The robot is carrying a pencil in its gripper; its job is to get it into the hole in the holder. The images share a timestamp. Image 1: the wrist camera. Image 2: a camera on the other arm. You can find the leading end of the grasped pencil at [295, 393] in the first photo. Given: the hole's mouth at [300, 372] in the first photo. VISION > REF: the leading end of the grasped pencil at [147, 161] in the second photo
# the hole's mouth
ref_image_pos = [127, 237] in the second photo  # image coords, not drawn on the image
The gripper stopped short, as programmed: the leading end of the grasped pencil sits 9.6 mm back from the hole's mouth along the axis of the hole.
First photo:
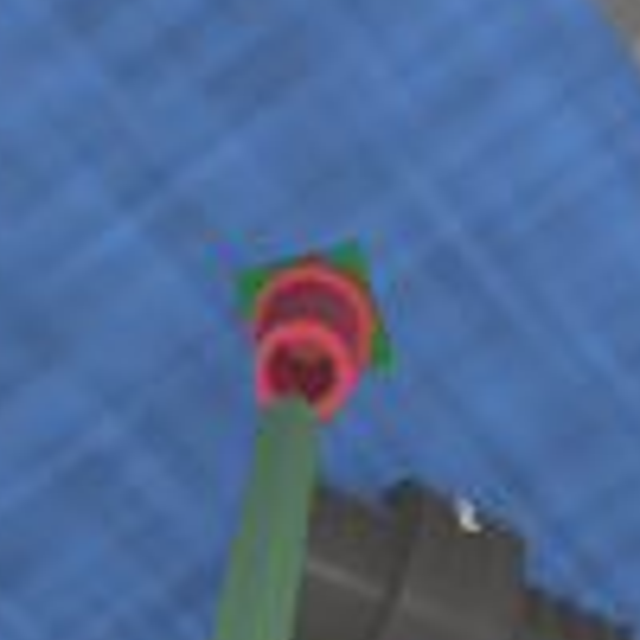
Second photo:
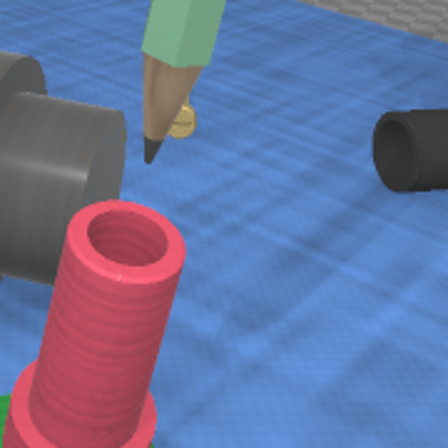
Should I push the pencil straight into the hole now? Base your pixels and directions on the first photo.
Yes. It's lined up and straight, so push it straight in.
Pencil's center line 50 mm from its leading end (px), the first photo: [268, 535]
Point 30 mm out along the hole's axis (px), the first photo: [286, 440]
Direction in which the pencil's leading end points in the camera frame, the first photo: [-0.03, -0.39, 0.92]
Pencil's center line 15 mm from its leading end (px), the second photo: [179, 34]
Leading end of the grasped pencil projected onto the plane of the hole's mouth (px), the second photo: [128, 236]
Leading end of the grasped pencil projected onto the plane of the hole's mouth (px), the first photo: [299, 373]
